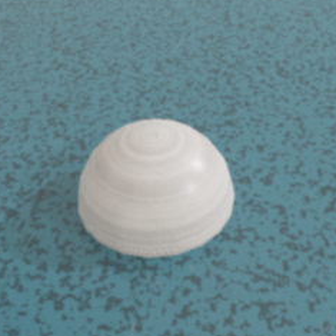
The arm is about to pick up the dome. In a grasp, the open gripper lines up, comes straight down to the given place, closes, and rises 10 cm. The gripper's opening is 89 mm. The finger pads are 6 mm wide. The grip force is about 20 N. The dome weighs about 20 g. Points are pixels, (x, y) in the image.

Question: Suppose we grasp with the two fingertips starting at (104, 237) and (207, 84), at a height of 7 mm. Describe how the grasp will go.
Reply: It's held firmly, and lifts cleanly.
